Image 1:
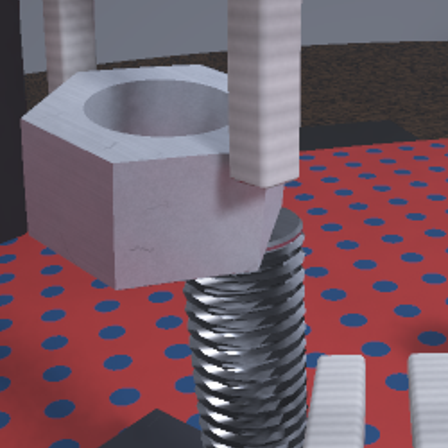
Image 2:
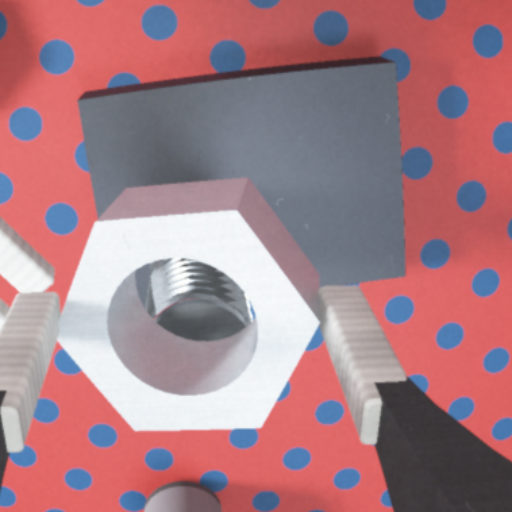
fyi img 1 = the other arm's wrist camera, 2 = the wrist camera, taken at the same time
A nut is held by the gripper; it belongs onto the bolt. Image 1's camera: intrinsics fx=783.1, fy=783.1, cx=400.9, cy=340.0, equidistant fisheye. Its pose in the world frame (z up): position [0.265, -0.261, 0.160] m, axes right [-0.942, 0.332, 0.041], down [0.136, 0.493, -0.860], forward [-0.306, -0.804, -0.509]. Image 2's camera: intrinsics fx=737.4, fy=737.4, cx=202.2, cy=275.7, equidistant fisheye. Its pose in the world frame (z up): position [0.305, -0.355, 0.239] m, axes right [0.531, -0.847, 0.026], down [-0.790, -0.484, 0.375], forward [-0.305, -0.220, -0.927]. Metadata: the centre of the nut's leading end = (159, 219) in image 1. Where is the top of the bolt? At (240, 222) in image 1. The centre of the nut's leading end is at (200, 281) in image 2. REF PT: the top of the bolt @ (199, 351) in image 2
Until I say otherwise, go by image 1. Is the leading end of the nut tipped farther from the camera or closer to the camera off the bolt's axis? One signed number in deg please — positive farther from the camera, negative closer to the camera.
8
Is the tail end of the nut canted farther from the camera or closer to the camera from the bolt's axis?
closer
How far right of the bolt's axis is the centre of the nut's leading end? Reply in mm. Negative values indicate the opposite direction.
-14.4
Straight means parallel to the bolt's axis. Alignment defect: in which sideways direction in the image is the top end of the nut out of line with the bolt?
Right
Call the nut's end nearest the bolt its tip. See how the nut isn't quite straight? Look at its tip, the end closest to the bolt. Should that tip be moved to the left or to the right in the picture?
Right
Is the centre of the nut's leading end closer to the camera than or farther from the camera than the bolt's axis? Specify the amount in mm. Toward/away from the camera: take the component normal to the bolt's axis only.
10.7 mm closer
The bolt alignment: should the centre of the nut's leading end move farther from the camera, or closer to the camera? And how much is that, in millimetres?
10.7 mm farther
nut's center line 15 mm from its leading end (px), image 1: (161, 137)
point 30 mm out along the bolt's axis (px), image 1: (235, 61)
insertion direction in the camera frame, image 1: [-0.04, 0.86, 0.51]
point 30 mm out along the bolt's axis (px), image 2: (203, 434)
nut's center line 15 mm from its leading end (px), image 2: (186, 315)
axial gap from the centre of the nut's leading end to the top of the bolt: 6.2 mm
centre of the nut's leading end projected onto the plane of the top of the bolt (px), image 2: (199, 269)
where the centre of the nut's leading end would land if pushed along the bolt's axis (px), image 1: (162, 253)
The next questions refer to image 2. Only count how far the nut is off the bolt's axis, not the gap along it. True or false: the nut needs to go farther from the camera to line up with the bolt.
True
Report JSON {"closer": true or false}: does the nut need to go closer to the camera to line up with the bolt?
{"closer": false}
